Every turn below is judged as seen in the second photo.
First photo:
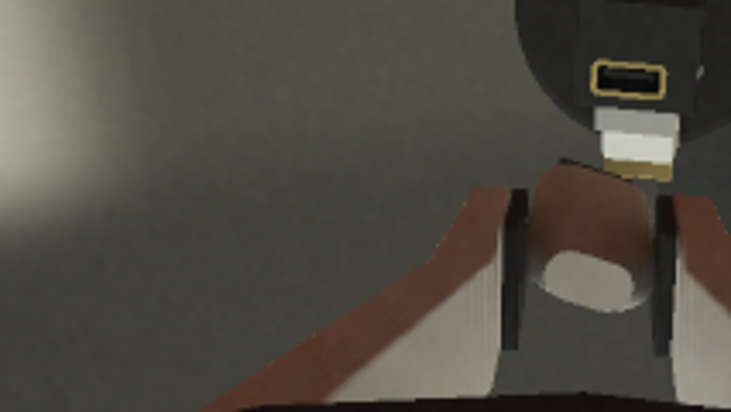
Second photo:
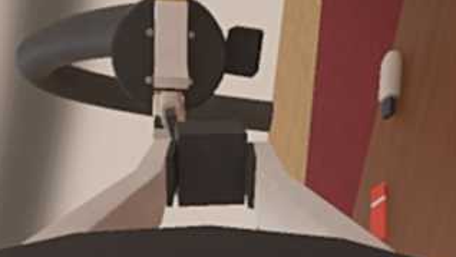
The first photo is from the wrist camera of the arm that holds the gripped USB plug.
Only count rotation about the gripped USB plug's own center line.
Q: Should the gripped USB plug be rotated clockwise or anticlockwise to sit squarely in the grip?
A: clockwise
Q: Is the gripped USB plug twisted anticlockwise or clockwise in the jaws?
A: anticlockwise
